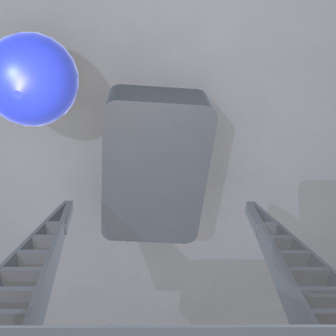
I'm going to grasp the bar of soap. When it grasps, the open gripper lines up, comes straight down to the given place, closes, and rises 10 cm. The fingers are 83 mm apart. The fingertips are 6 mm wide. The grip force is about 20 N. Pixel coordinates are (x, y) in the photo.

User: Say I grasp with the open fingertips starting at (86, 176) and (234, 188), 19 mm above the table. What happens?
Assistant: It's held firmly, and lifts cleanly.
